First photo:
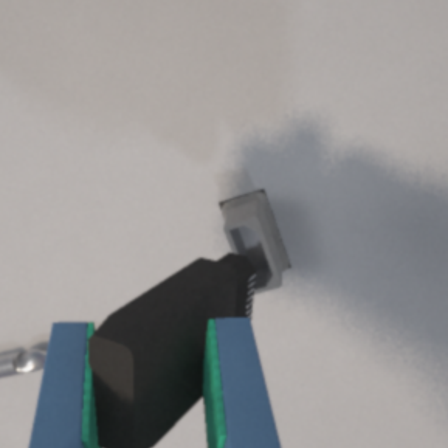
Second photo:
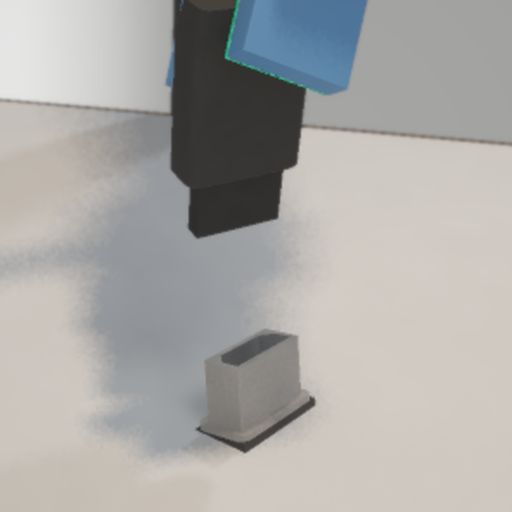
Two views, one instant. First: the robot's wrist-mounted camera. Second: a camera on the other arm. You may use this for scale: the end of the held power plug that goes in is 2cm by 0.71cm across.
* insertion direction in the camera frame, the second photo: [0.05, 0.98, 0.20]
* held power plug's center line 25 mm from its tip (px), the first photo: (187, 337)
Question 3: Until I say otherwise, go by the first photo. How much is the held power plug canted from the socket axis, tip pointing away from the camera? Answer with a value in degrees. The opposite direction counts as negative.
2
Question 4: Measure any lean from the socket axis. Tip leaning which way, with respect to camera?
Away from the camera.
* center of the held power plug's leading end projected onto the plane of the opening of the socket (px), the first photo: (248, 243)
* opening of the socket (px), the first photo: (252, 257)
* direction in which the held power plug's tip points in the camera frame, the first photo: [0.54, -0.39, 0.75]
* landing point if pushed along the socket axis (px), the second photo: (239, 354)
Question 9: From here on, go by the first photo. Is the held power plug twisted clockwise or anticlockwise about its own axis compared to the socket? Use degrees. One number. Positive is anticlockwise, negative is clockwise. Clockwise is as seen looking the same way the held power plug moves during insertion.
-23
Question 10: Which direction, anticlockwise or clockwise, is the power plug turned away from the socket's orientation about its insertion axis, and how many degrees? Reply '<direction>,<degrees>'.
clockwise,23
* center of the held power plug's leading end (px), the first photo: (240, 294)
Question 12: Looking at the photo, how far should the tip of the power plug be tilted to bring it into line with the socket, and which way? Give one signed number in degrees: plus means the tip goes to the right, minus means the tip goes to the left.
-22°
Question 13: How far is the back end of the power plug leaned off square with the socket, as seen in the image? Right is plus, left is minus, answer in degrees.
-22°
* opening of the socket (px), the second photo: (252, 348)
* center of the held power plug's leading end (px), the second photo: (230, 221)
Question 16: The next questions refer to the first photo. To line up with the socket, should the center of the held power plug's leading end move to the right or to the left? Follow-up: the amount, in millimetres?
1.9 mm right
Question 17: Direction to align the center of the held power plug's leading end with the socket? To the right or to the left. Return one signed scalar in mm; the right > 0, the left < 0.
1.9
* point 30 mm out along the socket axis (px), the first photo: (246, 308)
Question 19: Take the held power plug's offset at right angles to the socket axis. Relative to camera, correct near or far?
Far
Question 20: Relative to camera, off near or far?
Near
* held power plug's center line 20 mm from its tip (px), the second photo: (236, 140)
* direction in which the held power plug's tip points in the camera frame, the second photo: [-0.09, 0.85, 0.52]
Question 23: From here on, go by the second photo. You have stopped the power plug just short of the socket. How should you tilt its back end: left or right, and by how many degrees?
Left, 7°
